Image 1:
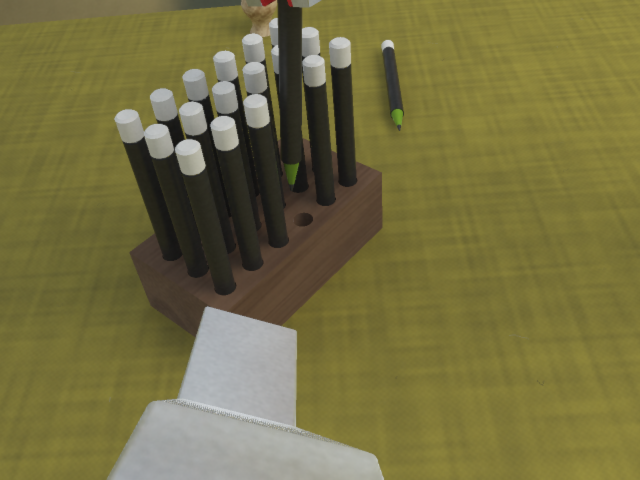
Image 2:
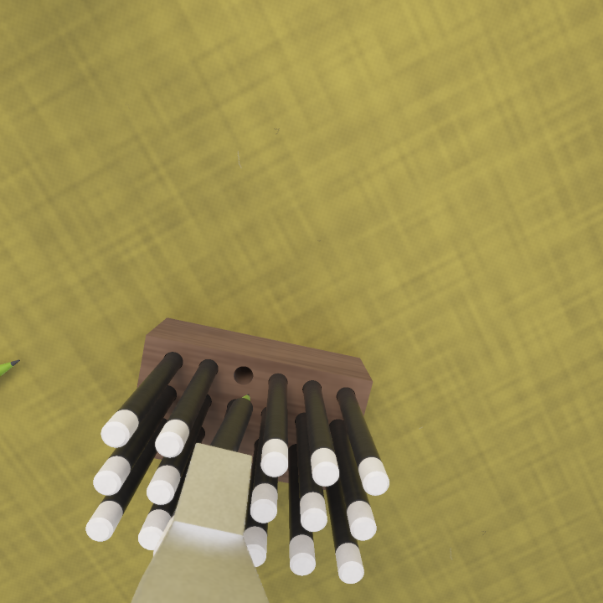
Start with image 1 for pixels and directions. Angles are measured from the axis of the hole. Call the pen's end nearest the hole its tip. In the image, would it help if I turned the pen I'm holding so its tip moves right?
Yes
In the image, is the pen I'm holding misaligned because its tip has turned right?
No
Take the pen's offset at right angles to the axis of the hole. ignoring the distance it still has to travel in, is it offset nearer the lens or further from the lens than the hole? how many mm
nearer the lens, 2 mm
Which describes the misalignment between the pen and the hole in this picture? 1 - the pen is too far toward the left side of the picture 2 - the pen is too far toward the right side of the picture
1
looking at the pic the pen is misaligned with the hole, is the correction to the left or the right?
to the right
